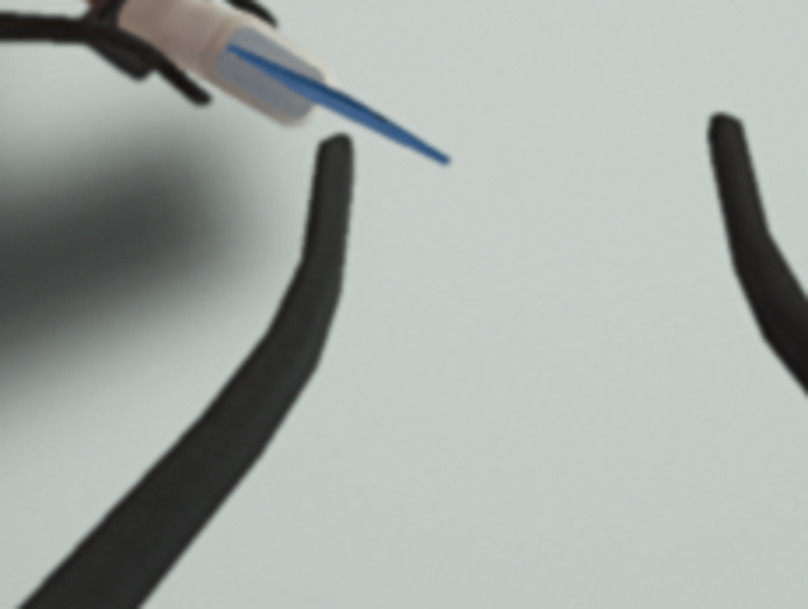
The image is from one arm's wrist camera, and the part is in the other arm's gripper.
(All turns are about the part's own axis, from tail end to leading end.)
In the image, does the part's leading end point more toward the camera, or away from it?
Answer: Toward

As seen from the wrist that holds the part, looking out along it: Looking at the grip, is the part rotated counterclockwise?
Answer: No

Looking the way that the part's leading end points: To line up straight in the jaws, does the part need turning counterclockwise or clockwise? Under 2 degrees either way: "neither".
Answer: Counterclockwise
